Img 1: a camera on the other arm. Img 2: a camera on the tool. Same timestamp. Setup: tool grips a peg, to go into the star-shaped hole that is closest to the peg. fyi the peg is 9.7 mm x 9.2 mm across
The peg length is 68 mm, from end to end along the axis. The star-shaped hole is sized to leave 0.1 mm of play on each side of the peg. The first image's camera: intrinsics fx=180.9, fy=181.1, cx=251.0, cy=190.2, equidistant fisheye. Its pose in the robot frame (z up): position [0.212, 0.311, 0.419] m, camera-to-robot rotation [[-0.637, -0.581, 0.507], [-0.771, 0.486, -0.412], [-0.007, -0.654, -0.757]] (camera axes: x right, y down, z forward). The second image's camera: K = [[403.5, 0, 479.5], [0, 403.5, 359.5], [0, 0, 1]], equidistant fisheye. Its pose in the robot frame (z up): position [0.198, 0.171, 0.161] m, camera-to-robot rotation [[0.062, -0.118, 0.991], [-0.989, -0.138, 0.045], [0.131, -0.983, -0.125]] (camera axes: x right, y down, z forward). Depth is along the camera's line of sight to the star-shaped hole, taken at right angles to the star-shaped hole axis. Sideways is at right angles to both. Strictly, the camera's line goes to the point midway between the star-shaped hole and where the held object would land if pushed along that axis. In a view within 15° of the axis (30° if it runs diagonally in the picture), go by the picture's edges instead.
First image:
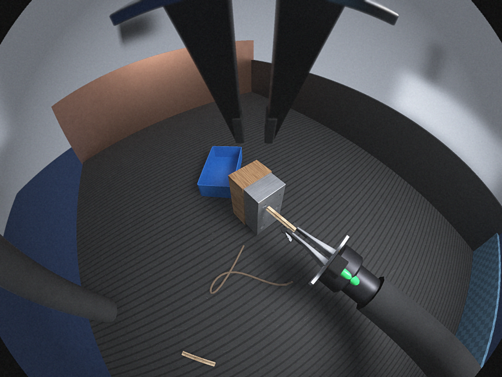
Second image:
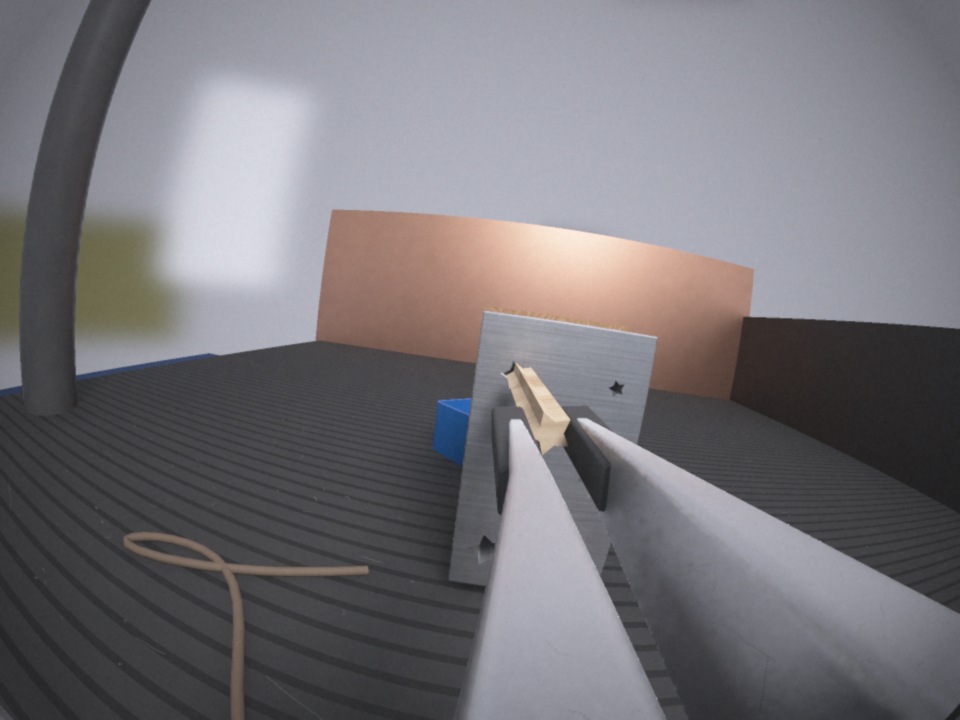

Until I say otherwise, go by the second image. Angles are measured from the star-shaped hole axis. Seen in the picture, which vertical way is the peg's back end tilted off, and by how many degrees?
Down, 2°

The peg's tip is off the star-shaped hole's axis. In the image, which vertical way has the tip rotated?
Up

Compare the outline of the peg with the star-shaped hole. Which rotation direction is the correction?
Clockwise

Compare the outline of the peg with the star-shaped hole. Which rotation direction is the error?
Counterclockwise
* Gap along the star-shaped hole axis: 8 mm
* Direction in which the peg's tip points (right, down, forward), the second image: [0.00, -0.14, 0.99]

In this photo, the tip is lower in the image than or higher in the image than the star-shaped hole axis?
Higher
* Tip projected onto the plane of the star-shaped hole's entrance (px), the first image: (264, 205)
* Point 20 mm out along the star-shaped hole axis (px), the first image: (271, 212)
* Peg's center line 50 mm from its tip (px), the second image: (538, 411)
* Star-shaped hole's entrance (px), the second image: (515, 375)
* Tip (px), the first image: (267, 207)

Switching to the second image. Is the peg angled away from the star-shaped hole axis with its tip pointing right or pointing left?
Left

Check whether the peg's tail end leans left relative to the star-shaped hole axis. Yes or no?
No
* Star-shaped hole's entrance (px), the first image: (264, 206)
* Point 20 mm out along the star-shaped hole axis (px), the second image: (517, 384)
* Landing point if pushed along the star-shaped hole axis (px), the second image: (519, 372)
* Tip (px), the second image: (519, 375)
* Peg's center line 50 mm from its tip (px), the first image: (287, 224)

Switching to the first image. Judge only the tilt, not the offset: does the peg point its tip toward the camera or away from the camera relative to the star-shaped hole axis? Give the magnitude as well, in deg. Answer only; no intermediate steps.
Toward, 3°

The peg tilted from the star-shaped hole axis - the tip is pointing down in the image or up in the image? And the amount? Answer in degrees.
Down, 3°

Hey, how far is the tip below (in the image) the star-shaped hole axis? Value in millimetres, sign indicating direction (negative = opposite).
-2

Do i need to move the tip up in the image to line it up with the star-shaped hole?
No
